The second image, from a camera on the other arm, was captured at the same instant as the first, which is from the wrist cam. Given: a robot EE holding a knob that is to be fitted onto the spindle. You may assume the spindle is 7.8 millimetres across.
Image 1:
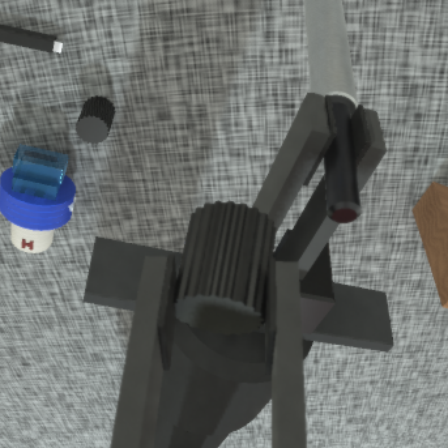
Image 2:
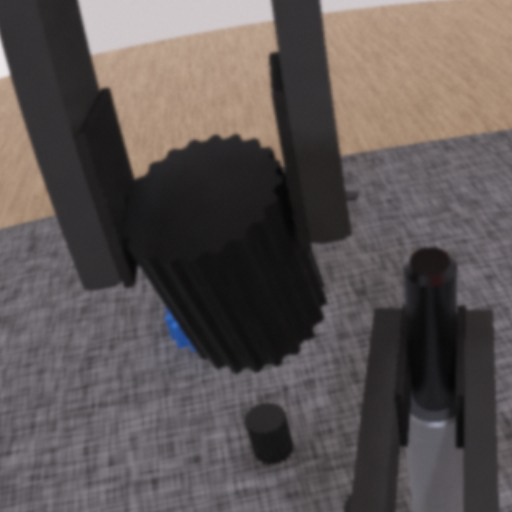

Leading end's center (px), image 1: x=233, y=226
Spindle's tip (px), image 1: x=344, y=215
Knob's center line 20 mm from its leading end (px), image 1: x=219, y=305
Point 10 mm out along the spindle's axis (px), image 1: x=347, y=253
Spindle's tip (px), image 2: x=429, y=261
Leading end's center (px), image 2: x=255, y=310
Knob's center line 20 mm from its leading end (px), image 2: x=205, y=208
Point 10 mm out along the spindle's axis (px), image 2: x=428, y=208
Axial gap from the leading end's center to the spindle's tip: 1 mm
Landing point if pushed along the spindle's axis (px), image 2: x=258, y=316
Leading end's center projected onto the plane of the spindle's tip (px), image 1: x=233, y=221
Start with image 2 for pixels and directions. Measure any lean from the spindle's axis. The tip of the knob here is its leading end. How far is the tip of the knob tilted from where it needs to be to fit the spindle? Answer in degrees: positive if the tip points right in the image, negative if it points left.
+5.9°
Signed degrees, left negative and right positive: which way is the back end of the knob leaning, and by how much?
-5.9°
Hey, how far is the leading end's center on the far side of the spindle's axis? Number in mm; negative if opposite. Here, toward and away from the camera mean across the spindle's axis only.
-5
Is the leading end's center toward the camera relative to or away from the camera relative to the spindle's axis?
Toward
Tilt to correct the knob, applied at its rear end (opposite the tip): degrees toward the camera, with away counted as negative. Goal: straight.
-3.7°
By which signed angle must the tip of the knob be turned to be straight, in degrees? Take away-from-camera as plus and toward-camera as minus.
-3.7°
